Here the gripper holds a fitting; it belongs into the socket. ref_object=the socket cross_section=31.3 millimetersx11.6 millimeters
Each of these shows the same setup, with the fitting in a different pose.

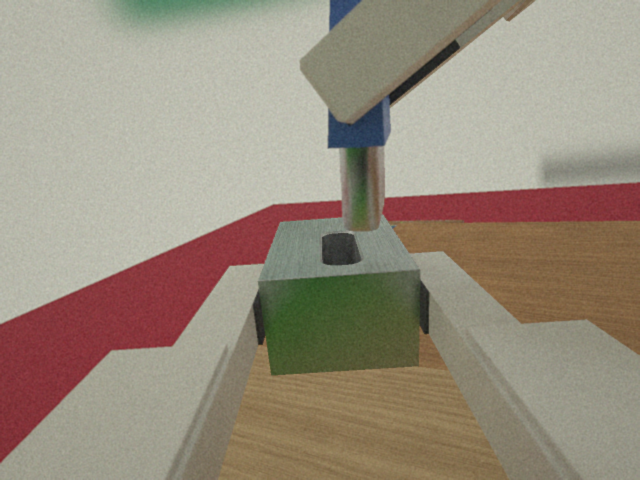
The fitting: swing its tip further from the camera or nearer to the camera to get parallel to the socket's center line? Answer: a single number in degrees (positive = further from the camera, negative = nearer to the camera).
-2.7
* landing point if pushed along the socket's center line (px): (367, 262)

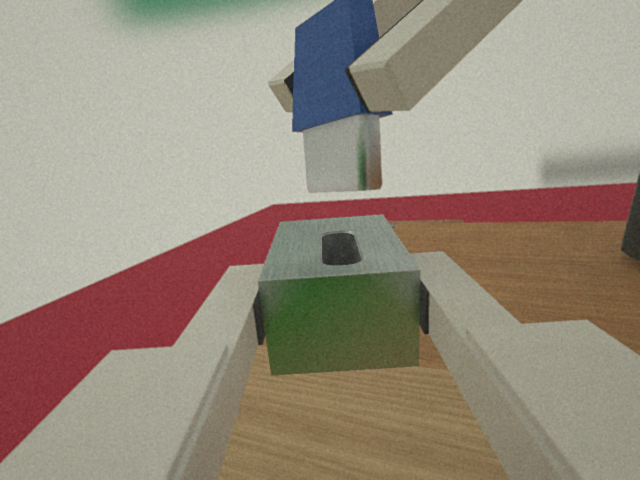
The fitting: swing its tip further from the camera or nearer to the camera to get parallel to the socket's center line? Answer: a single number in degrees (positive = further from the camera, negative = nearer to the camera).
9.5
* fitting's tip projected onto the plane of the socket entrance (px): (345, 246)

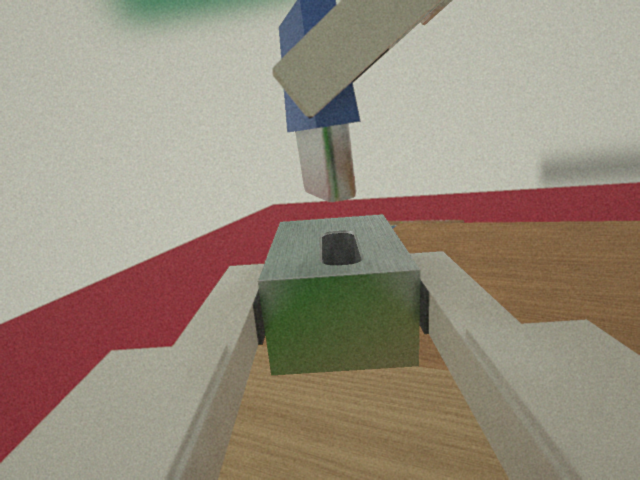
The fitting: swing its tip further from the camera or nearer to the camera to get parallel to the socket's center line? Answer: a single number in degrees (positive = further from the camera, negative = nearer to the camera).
1.1
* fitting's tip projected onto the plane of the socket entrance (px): (331, 246)

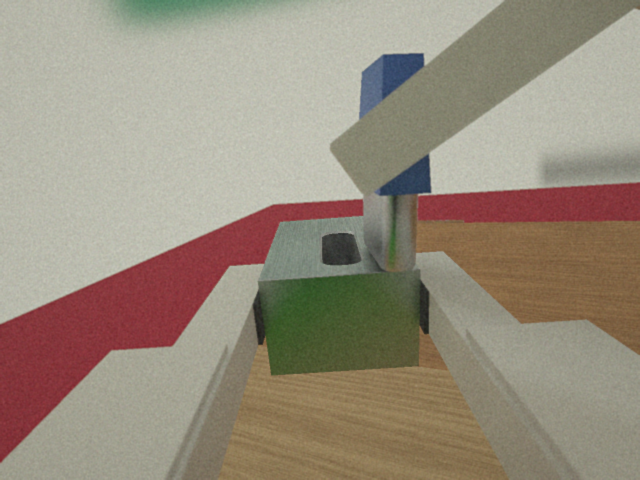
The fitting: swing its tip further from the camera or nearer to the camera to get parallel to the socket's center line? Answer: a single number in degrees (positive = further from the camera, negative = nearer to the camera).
1.9
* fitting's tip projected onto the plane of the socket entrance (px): (386, 258)

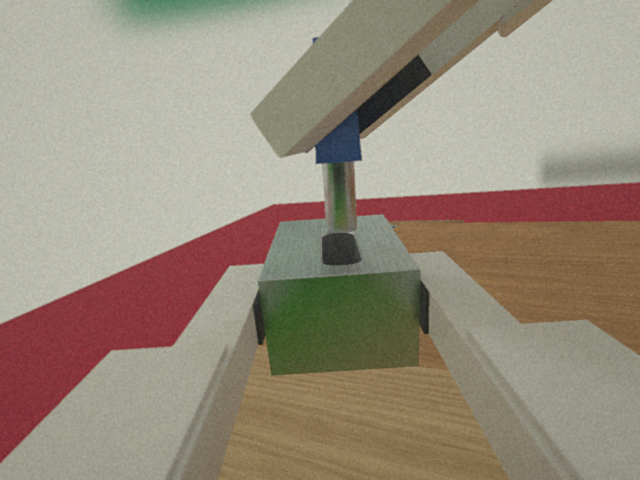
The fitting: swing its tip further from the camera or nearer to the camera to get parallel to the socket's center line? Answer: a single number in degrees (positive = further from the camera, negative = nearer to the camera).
0.4
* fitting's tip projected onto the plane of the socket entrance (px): (341, 245)

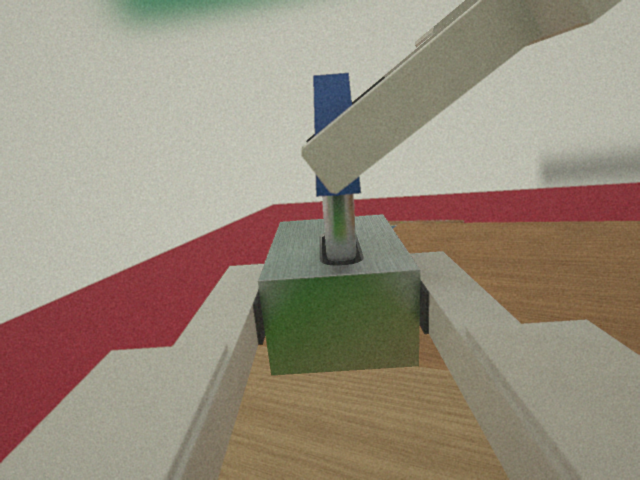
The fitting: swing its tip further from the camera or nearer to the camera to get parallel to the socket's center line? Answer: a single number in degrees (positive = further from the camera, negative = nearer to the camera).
0.0
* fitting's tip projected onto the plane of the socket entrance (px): (339, 245)

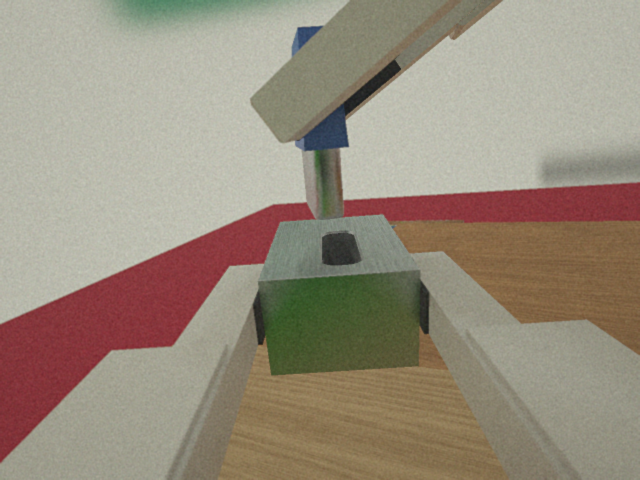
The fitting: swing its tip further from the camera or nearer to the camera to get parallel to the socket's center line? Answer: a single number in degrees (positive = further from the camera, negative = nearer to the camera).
0.7
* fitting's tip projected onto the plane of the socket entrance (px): (326, 243)

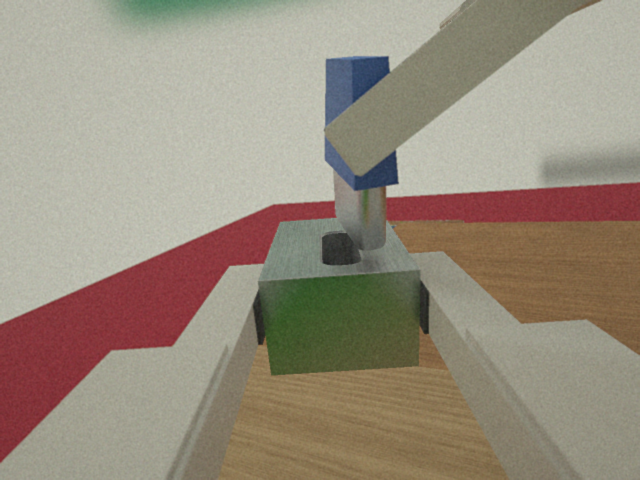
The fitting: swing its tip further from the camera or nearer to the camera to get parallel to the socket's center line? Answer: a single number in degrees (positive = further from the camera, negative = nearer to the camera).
-9.8
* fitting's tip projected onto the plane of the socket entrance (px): (359, 243)
